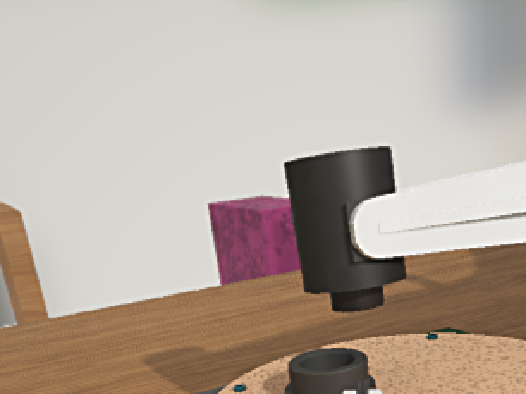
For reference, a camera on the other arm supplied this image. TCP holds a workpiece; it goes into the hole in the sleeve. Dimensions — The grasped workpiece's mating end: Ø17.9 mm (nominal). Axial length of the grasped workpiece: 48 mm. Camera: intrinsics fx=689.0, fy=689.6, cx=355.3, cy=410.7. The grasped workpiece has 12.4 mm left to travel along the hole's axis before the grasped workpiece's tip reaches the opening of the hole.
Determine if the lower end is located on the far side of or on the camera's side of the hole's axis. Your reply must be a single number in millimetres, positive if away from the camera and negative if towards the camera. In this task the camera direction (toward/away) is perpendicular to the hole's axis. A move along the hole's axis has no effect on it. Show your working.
Lower end at (358, 307), hole at (327, 359)
Gap along the axis ≈ 12.4 mm
Pushed straight in, it lands at (361, 343)
Its miss has a component of 13.3 px away from the camera
Scale that way ≈ 0.9 px/mm
Offset = 13.3 / 0.9 = 14.8 mm
So: 14.8
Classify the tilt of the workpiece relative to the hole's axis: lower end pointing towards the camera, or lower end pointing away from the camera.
towards
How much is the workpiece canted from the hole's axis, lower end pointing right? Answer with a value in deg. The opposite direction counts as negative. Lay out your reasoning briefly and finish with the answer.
Lower end at (358, 307)
30 mm back along its center line: (345, 215)
If it were straight, that would be at (350, 215)
The difference has a component of 4.6 px left
At about 3.12 px/mm, that's 4.6 / 3.12 = 1.5 mm
Its back end leans asin(1.5 / 30) = 3° that way, so its lower end points right
So: 3
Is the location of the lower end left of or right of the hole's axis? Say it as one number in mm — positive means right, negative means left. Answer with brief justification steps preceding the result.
Lower end at (358, 307), hole at (327, 359)
Gap along the axis ≈ 12.4 mm
Pushed straight in, it lands at (361, 343)
Its miss has a component of 35.8 px right
Scale that way ≈ 3.02 px/mm
Offset = 35.8 / 3.02 = 11.9 mm
So: 11.9
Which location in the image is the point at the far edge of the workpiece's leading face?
(357, 304)
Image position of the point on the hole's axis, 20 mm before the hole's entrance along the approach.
(320, 298)
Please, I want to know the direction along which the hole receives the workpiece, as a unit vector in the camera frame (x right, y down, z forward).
[0.09, 0.92, 0.38]
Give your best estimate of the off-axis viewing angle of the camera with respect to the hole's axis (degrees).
72
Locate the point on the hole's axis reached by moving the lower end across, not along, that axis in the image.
(323, 322)
